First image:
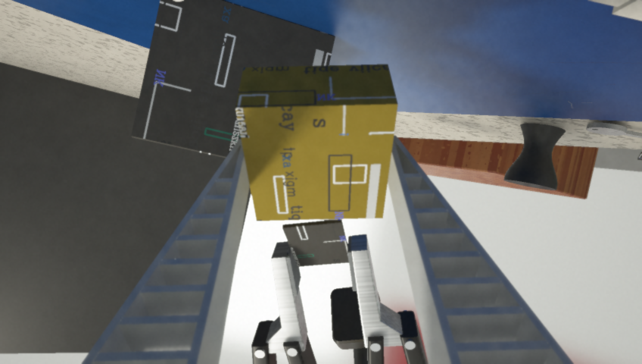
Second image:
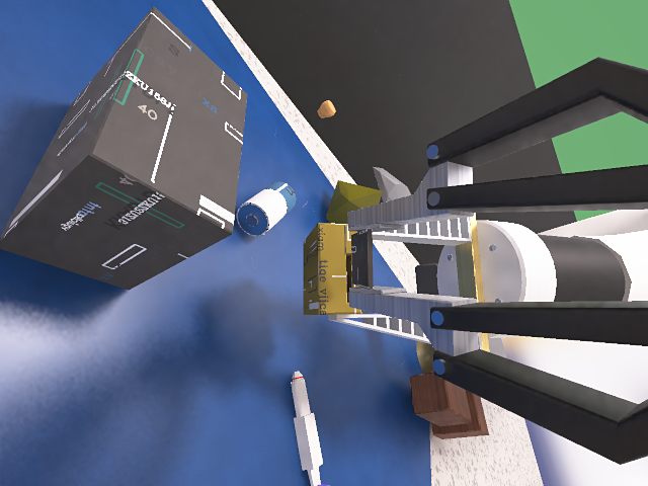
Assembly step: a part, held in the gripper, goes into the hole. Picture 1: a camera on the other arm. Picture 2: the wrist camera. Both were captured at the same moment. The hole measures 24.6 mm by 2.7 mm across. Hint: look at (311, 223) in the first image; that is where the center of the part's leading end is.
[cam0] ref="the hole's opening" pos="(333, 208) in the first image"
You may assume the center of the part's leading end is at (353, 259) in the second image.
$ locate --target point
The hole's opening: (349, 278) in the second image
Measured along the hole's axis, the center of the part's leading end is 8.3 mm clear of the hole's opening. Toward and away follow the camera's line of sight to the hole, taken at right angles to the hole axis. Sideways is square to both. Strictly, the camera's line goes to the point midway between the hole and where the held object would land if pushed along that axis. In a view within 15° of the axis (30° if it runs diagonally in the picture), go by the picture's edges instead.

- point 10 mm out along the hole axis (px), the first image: (333, 225)
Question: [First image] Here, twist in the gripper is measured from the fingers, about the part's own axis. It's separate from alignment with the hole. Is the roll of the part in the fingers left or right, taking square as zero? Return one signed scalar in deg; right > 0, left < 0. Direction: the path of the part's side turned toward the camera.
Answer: 0
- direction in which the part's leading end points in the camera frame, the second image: [-0.12, 0.05, 0.99]
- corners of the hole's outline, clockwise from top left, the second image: (346, 254), (351, 254), (352, 302), (347, 302)
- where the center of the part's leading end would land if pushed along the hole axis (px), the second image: (349, 261)
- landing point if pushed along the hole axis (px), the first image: (311, 209)
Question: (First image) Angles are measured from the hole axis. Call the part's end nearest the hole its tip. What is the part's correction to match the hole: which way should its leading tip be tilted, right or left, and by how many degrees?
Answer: Right, 9 degrees
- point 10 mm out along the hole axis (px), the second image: (355, 276)
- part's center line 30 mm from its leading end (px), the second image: (369, 258)
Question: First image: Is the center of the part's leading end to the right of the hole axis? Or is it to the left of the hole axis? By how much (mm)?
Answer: left, 8 mm
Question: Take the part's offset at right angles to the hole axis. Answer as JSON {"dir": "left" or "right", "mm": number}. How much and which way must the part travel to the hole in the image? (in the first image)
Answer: {"dir": "right", "mm": 8}
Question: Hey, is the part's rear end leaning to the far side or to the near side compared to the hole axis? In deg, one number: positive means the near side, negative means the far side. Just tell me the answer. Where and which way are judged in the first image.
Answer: -5
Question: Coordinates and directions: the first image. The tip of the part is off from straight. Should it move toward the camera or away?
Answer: away
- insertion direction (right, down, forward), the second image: [-0.21, 0.20, 0.96]
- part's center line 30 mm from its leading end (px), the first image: (323, 260)
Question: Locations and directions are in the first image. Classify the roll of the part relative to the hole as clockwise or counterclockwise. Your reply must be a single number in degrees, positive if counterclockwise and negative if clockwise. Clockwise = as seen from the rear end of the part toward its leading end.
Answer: 2
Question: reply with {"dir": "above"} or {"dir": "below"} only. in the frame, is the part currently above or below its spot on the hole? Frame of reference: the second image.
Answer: {"dir": "above"}
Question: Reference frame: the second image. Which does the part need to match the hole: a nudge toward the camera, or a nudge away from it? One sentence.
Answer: It needs a nudge toward the camera.
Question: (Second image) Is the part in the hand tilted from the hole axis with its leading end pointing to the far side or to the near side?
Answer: far side
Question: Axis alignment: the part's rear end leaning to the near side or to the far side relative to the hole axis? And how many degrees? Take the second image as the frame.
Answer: near side, 8°
